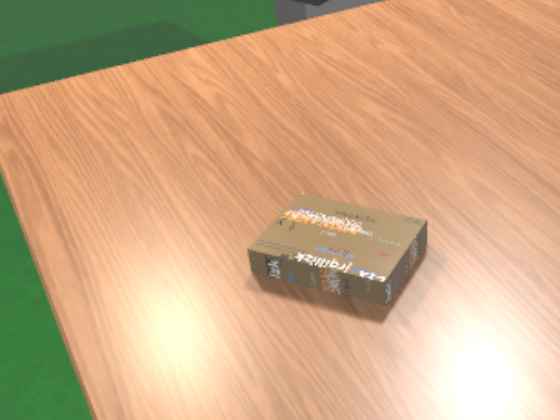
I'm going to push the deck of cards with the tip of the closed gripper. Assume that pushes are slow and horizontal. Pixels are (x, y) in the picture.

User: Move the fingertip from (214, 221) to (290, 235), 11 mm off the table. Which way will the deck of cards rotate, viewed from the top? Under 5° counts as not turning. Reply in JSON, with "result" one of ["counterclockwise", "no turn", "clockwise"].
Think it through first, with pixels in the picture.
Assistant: In the picture, it goes mostly right.
The center of mass is at (340, 245).
The push's line passes through the center of mass.
Pushing right, through the center of mass, slides it with almost no turn.
Answer: {"result": "no turn"}
